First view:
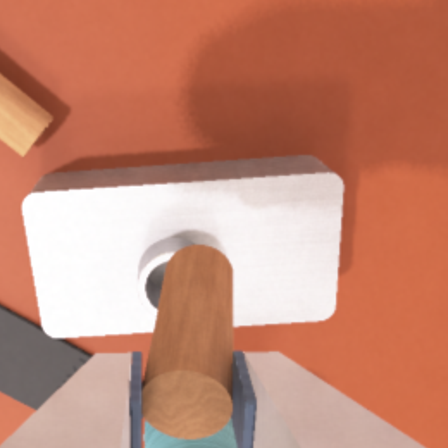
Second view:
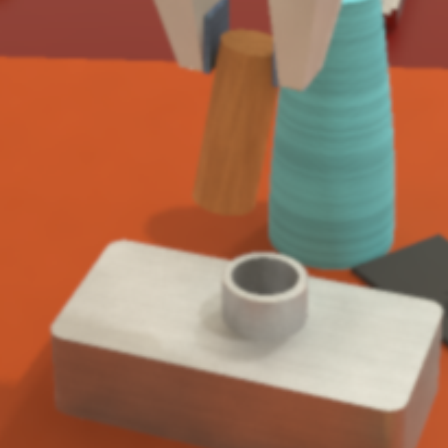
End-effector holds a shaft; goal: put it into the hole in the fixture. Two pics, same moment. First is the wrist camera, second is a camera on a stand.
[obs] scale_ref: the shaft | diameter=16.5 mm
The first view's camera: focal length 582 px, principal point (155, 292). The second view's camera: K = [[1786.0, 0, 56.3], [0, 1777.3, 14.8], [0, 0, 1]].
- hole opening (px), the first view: (175, 287)
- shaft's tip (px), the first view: (199, 274)
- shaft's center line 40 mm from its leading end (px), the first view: (187, 386)
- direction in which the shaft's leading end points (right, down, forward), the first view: [0.12, -0.54, 0.83]
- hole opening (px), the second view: (264, 276)
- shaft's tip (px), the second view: (223, 200)
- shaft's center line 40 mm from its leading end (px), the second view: (249, 61)
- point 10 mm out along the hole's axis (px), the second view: (265, 245)
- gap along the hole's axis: 35.1 mm
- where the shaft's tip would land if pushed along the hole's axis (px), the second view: (224, 310)
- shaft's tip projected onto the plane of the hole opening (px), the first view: (190, 228)
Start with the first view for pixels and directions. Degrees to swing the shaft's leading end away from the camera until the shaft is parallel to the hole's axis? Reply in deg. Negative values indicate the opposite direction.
7
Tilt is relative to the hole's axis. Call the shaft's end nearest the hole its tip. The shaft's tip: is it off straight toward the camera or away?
Toward, by 7°.
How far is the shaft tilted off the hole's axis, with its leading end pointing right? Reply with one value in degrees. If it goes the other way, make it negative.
8
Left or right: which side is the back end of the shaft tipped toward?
Left
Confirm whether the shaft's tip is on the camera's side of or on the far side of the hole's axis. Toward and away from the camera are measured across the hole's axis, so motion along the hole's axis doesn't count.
camera's side
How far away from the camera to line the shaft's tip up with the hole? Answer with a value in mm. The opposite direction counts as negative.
18.6
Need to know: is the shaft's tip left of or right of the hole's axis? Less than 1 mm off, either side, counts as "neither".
right
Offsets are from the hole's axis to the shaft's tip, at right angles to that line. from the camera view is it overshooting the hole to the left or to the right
to the right
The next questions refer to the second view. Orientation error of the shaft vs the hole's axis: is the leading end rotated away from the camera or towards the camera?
towards
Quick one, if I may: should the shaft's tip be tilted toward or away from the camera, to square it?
Away
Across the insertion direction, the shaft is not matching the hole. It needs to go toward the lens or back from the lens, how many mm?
Back from the lens, 16.4 mm.
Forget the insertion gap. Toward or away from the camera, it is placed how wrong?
Too much toward the camera
